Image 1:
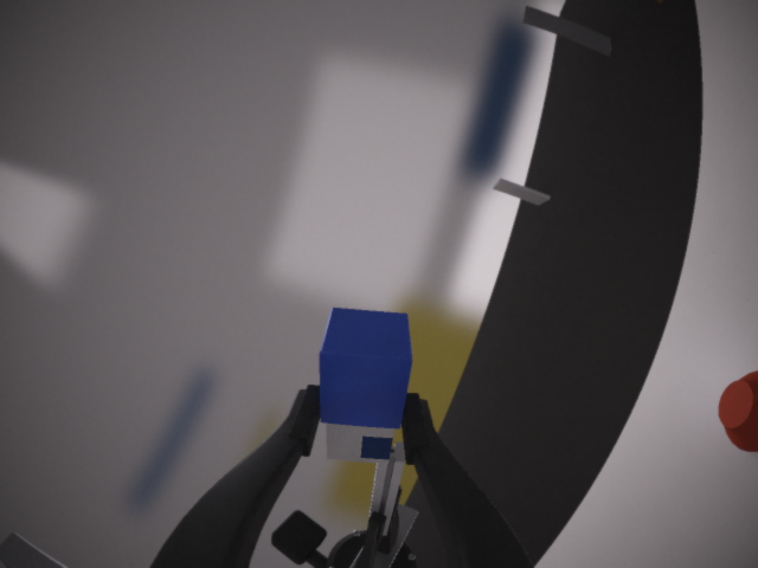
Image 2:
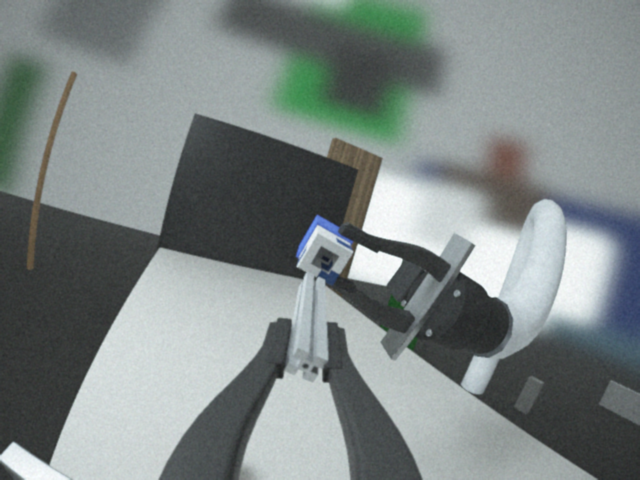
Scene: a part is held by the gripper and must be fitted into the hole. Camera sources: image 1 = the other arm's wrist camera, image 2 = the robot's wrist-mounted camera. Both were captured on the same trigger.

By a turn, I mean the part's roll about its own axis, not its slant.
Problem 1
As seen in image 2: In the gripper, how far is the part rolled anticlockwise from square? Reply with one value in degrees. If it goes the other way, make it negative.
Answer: -22

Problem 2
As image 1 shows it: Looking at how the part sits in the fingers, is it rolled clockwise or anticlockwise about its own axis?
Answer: anticlockwise

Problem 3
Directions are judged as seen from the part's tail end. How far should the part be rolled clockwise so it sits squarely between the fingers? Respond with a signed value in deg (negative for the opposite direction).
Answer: -22
